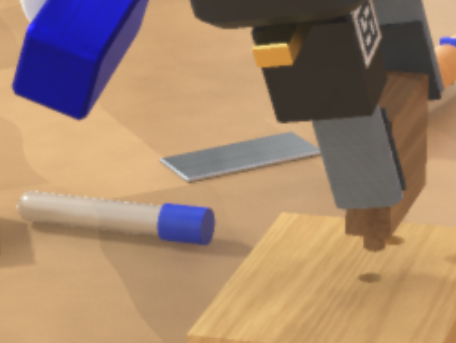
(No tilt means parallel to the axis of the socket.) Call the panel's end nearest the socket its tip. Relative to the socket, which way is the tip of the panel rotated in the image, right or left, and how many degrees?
Left, 2 degrees

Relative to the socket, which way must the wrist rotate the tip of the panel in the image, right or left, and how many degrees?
Right, 2 degrees

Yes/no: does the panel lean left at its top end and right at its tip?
no

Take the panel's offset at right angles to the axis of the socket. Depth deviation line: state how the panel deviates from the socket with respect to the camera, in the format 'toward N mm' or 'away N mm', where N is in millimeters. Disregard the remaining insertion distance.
toward 5.5 mm

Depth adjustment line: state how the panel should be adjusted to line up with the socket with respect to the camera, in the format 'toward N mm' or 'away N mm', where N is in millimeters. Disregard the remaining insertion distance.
away 5.5 mm

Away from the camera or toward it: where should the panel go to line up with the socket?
Away from it

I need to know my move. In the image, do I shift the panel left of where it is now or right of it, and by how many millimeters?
Left of it, 1.4 mm

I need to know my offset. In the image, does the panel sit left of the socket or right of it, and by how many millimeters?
Right of it, 1.4 mm

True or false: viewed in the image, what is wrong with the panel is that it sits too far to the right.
True
